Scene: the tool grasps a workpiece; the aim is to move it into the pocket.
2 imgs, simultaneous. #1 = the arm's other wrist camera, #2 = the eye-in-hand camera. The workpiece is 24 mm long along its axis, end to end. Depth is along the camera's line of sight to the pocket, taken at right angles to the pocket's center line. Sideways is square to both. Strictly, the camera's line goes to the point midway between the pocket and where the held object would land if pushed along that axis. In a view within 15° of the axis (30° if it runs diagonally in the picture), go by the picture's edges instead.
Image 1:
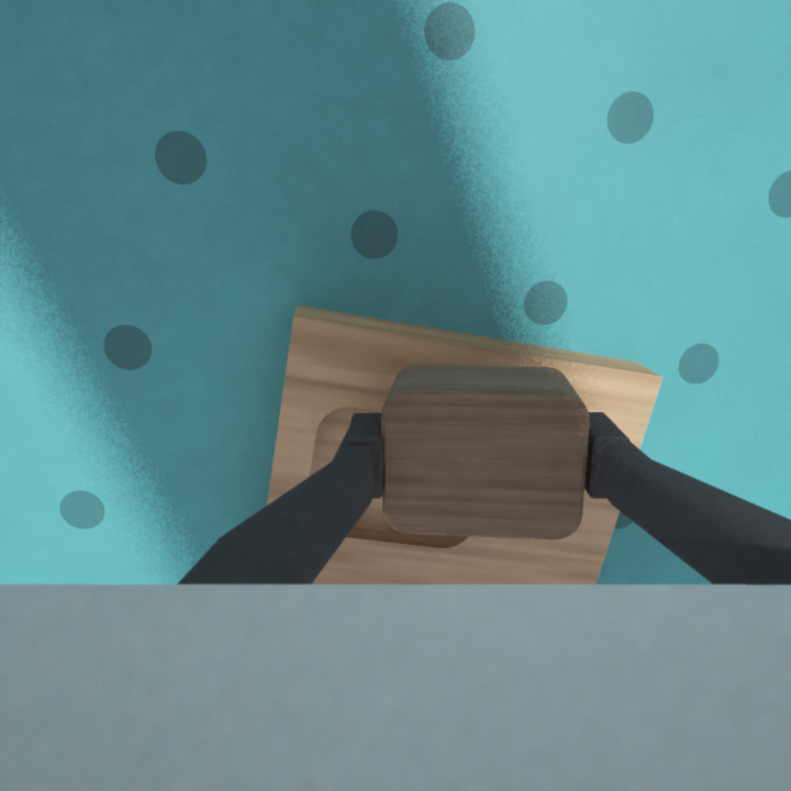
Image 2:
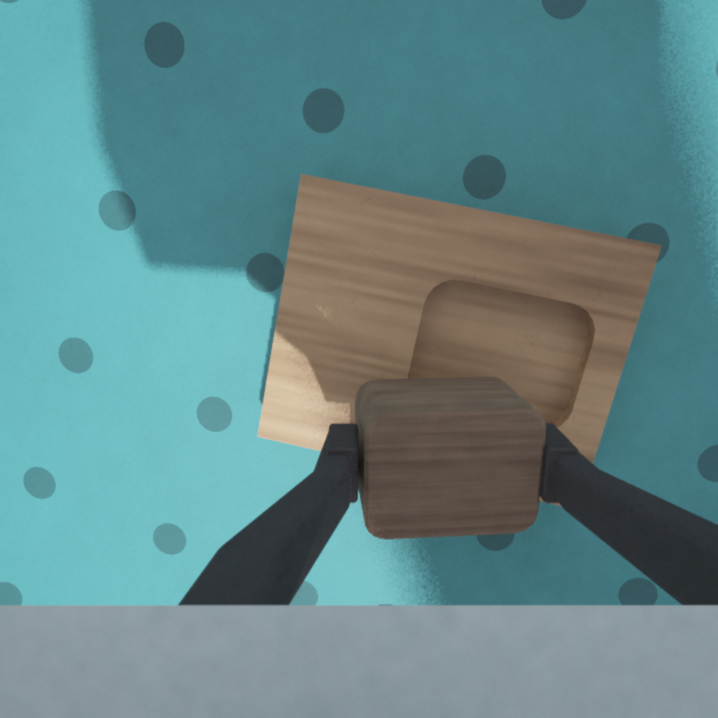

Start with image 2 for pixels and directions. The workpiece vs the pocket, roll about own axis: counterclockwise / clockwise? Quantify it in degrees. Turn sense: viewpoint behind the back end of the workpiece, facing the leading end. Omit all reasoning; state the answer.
11° counterclockwise
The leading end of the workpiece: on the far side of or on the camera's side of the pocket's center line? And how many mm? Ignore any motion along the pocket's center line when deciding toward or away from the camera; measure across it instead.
11.4 mm to the far side
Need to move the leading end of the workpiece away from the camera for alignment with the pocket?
no
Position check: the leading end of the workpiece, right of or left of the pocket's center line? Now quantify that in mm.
21.5 mm left
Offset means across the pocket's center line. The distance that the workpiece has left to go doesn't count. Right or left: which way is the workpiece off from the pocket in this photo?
It's off to the left.
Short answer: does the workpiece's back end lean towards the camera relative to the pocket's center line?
no
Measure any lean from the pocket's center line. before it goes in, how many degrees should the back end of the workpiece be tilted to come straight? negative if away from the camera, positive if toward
+6°
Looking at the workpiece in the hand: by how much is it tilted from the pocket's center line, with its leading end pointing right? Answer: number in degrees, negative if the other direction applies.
-10
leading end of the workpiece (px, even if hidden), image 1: [478, 428]
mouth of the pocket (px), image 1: [398, 480]
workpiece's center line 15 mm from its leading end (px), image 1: [480, 451]
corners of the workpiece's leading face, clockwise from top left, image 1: [397, 367], [565, 369], [558, 488], [398, 483]
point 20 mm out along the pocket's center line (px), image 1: [407, 520]
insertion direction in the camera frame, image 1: [-0.09, -0.31, 0.95]
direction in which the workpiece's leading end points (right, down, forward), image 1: [0.10, -0.26, 0.96]
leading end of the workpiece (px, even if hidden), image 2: [431, 432]
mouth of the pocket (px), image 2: [498, 357]
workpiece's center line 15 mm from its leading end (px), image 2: [445, 458]
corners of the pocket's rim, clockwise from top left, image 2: [430, 274], [602, 309], [564, 437], [402, 401]
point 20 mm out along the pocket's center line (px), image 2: [510, 375]
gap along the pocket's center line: 11.2 mm
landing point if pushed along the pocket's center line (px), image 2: [430, 418]
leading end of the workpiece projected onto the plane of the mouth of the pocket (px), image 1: [468, 412]
